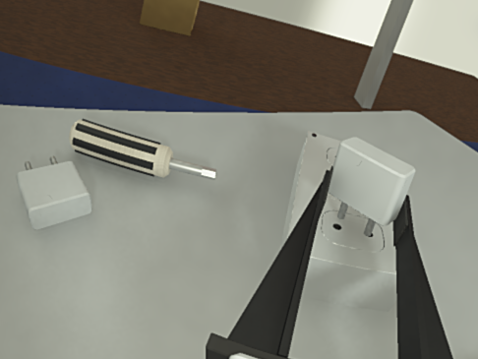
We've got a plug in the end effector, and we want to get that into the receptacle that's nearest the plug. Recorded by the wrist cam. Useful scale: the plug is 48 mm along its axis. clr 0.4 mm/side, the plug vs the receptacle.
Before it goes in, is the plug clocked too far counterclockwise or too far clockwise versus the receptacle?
clockwise

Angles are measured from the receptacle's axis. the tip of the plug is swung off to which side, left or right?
right

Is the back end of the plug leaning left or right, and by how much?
Left, 4°

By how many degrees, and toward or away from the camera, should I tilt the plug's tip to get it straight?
2 degrees, away from the camera.

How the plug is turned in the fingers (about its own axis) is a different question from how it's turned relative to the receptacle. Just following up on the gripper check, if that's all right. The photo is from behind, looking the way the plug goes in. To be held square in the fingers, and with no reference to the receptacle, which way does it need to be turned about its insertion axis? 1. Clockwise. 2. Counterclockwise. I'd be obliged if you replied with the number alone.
2

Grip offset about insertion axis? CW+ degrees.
+32°

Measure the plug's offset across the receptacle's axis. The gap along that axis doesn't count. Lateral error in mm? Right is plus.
-0.9 mm

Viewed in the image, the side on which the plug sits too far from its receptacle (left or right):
Left

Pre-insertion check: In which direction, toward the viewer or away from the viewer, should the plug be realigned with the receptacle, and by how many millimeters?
Toward the viewer, 2.8 mm

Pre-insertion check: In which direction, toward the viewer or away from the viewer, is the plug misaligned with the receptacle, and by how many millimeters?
Away from the viewer, 2.8 mm
